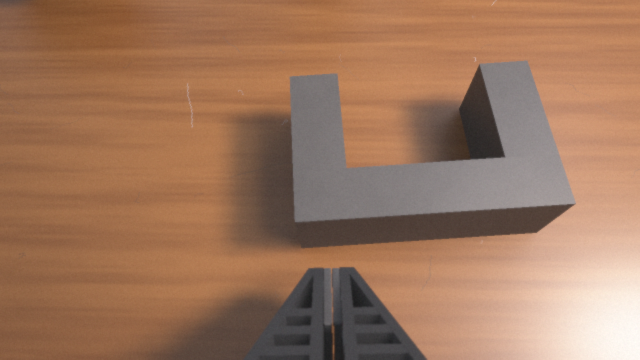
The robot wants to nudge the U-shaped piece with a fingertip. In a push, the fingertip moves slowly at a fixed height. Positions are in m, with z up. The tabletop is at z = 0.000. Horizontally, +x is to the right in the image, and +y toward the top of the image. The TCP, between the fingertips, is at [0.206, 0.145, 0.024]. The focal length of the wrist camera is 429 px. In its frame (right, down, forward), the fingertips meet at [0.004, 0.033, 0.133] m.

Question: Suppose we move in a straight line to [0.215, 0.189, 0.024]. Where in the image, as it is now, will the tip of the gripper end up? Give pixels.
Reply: [356, 162]

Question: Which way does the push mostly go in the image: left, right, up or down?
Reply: up

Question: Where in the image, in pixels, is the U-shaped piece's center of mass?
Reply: [416, 169]

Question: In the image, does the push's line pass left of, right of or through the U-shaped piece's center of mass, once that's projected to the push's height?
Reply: Left of it

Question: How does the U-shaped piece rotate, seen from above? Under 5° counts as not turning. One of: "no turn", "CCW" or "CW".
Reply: CW
